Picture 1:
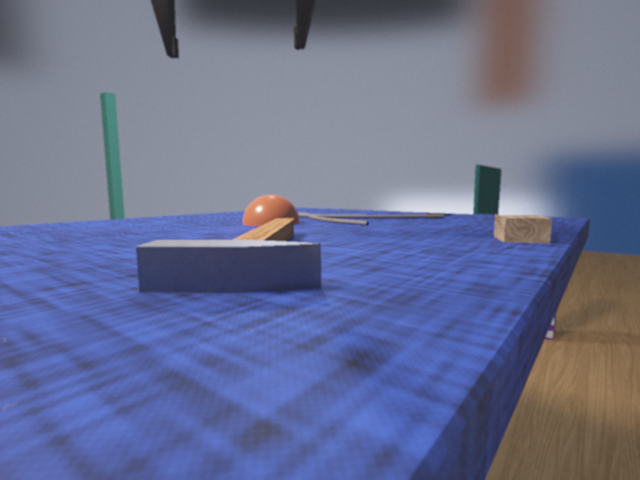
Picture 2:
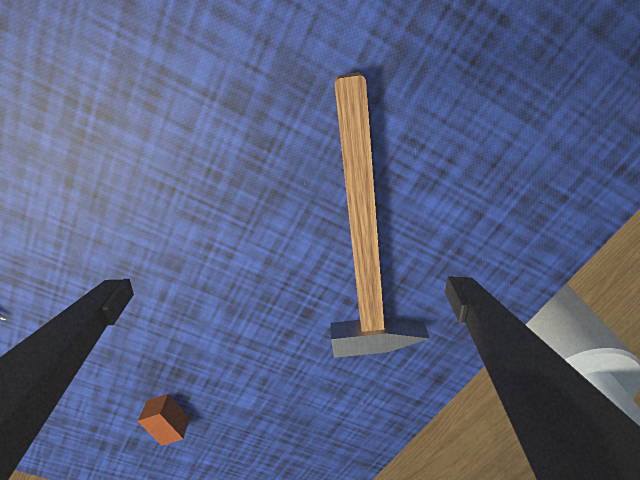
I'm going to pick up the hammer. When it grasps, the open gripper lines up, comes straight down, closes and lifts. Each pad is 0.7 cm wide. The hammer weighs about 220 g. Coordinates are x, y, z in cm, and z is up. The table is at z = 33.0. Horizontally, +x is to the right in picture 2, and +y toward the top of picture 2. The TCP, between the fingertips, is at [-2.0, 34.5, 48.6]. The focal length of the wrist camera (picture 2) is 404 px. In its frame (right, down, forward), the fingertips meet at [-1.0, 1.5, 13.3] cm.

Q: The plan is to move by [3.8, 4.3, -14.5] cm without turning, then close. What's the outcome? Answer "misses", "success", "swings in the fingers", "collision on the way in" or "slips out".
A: swings in the fingers

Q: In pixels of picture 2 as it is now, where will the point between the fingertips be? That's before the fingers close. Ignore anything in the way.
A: [366, 84]

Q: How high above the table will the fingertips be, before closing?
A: 1.0 cm
